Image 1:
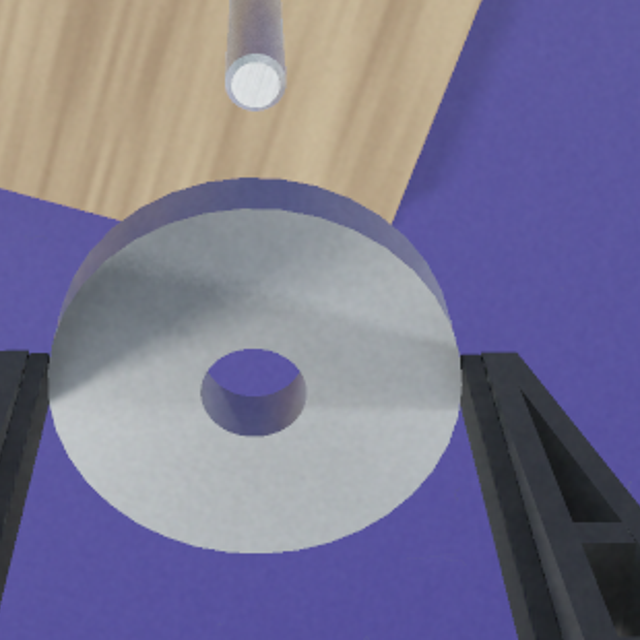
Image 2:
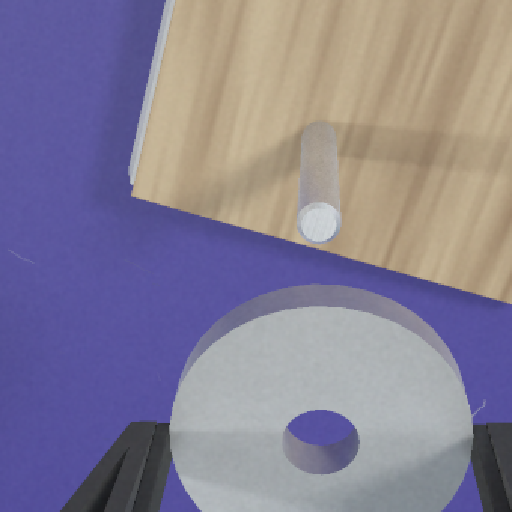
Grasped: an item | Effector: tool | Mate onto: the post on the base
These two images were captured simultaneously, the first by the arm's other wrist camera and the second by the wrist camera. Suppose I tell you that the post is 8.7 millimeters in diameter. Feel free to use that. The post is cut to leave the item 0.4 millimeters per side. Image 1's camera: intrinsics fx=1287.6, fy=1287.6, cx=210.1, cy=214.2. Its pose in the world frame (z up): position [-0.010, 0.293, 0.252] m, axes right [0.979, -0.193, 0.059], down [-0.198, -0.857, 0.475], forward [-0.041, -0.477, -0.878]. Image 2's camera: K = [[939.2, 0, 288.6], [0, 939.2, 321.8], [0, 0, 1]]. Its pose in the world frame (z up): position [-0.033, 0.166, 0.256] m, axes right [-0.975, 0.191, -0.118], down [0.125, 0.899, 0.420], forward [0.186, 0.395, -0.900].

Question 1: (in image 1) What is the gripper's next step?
It's lined up and straight, so guide it straight on.
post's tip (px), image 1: (255, 85)
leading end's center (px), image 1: (253, 354)
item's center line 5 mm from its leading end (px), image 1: (253, 384)
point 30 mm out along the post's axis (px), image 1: (256, 176)
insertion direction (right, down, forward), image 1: [0.03, -0.45, 0.89]
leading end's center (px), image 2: (320, 414)
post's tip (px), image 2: (318, 225)
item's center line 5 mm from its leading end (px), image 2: (320, 436)
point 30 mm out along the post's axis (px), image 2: (318, 290)
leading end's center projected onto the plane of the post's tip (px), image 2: (320, 224)
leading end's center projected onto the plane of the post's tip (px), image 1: (253, 86)
